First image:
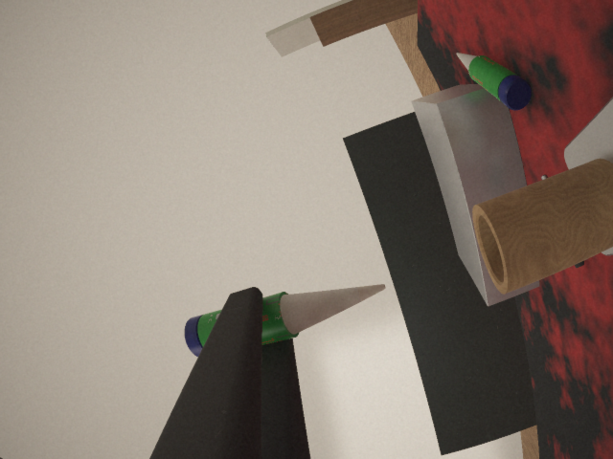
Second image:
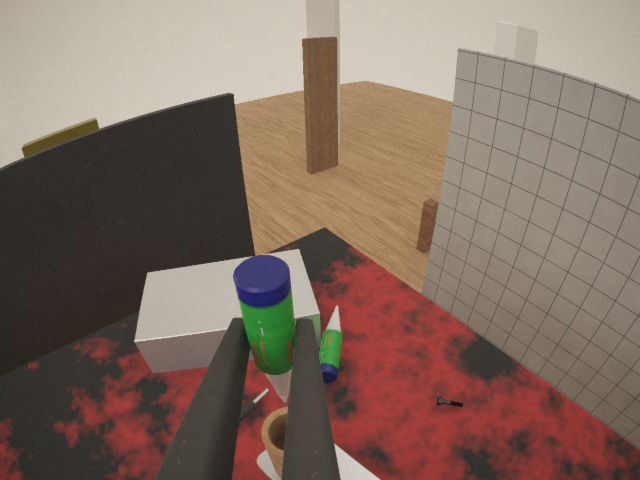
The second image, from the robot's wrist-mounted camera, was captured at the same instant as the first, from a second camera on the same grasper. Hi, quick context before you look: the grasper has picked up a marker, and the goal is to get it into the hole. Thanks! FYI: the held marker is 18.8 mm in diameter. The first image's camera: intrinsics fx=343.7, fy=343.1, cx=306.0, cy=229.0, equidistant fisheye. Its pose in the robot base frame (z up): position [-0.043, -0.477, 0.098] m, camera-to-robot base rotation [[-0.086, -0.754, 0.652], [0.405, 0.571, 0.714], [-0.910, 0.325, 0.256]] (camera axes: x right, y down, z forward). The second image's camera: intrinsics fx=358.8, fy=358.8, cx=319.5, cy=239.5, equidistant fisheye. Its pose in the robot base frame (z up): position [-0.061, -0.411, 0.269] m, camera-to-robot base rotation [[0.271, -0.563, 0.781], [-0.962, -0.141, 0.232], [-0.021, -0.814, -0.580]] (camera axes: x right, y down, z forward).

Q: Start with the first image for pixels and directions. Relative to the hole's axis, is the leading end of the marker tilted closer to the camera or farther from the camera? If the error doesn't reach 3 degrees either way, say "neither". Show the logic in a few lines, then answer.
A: If it were straight, the marker would be seen about 95° from end-on
It's seen about 95° from end-on
Its rear end leans 95 - 95 = 0°
So: neither
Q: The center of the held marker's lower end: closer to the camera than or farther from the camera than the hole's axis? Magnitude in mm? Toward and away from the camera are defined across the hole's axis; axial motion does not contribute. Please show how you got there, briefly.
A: The first image: leading end at [384, 286], hole at [489, 249]
The second image: leading end at [284, 400], hole at [290, 431]
Let g be the gap along the axis, d the offset away from the first image's camera, and s the offset downward in the first image
s ≈ 0.2 mm
In the first image it looks 39.7 mm out along the axis: 0.97 g + 0.22 d = 39.7
In the second image it looks 15.7 mm out along the axis: 0.42 g + 0.78 d - 0.47 s = 15.7
Solving: g = 41.4 mm, d = -2.0 mm
So: closer, 2.0 mm
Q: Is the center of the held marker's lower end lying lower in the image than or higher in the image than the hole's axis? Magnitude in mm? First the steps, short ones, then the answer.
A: Leading end at [384, 286], hole at [489, 249]
Gap along the axis ≈ 41.1 mm
Pushed straight in, it lands at [490, 249]
Its miss has a component of 0.6 px down in the image
Scale that way ≈ 2.75 px/mm
Offset = 0.6 / 2.75 = 0.2 mm
So: lower, 0.2 mm
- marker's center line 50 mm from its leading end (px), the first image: [264, 321]
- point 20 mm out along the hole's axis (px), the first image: [439, 267]
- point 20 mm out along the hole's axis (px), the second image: [286, 416]
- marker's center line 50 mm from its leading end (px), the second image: [272, 339]
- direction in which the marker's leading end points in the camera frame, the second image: [0.02, 0.81, 0.58]
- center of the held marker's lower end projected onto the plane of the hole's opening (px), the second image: [291, 433]
